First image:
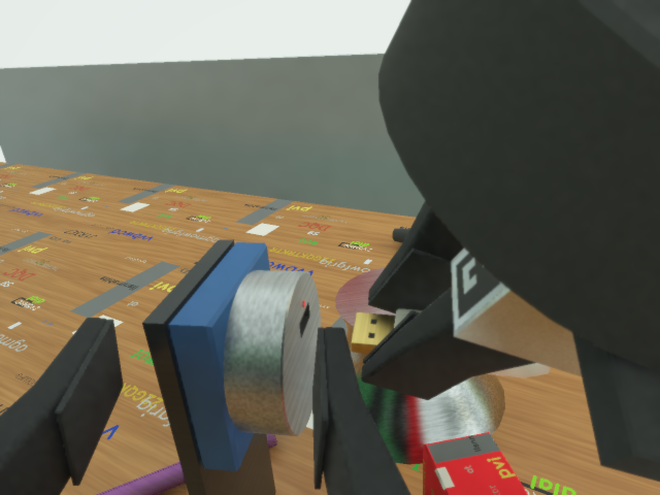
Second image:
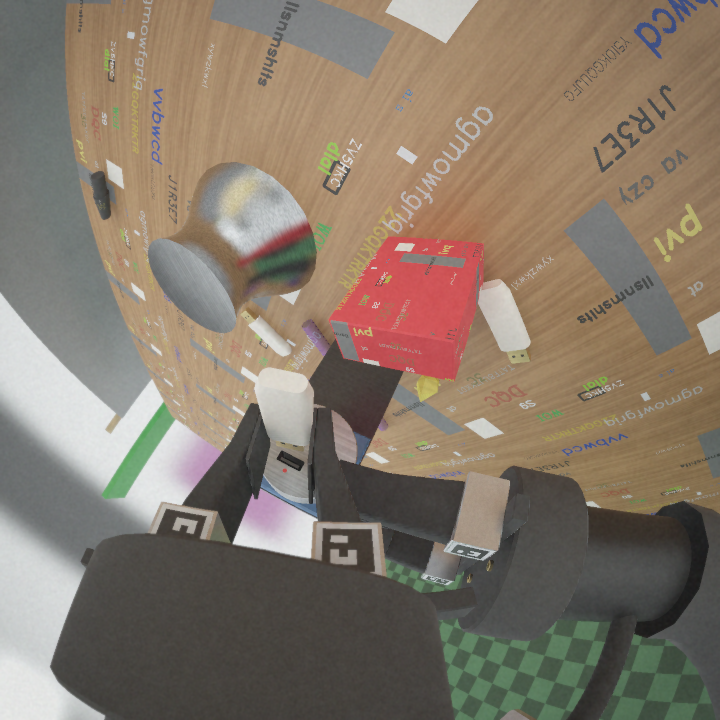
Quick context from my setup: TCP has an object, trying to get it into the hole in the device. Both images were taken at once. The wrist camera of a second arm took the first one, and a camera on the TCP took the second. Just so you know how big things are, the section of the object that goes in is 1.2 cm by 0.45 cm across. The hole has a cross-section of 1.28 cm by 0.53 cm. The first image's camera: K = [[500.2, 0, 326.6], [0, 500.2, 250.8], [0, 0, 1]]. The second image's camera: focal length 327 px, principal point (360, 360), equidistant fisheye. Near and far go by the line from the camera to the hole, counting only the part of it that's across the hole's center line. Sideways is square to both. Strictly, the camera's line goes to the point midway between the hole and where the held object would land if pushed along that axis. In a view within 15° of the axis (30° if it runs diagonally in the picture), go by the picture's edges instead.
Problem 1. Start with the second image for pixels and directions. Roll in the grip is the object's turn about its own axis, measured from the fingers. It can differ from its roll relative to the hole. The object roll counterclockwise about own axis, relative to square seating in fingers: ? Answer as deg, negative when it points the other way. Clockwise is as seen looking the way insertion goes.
-8.2

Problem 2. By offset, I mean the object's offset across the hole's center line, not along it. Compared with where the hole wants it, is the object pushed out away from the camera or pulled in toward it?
Pushed out

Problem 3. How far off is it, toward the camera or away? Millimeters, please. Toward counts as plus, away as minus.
-3 mm

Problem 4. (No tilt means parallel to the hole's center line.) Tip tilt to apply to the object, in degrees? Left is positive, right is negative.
-2.9°

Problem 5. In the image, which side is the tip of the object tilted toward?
Left

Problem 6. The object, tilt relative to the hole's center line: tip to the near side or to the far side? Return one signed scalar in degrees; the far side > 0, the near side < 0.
-0.5

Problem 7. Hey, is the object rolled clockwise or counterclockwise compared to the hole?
Counterclockwise

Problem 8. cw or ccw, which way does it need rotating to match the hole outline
cw
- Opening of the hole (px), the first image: (304, 319)
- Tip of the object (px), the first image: (353, 331)
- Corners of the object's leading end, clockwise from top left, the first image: (356, 311), (357, 321), (351, 352), (350, 342)
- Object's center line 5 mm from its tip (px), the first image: (370, 333)
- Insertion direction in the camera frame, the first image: [-0.98, -0.01, 0.19]
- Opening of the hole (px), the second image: (290, 460)
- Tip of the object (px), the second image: (291, 444)
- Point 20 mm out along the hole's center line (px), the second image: (285, 447)
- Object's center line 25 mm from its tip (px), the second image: (287, 421)
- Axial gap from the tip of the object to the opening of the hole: 15 mm
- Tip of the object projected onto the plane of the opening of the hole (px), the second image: (293, 453)
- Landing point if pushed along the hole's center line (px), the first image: (306, 329)
